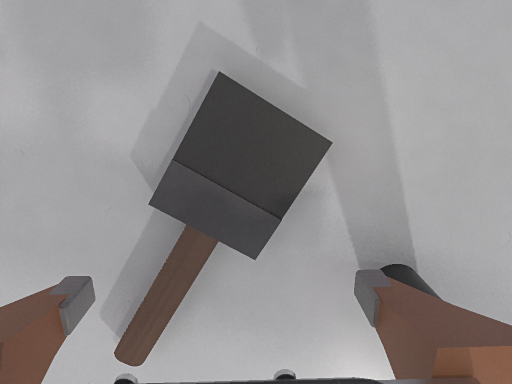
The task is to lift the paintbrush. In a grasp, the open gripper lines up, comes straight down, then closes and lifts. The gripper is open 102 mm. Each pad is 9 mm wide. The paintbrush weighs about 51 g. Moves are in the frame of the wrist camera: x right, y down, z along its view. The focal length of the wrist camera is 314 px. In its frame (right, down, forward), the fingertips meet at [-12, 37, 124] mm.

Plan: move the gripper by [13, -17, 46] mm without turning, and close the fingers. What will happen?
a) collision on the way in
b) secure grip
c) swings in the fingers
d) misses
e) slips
b

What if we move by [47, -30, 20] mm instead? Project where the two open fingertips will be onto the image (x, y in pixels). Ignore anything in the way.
[221, 209] and [443, 205]

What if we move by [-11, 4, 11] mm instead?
[81, 288] and [320, 283]
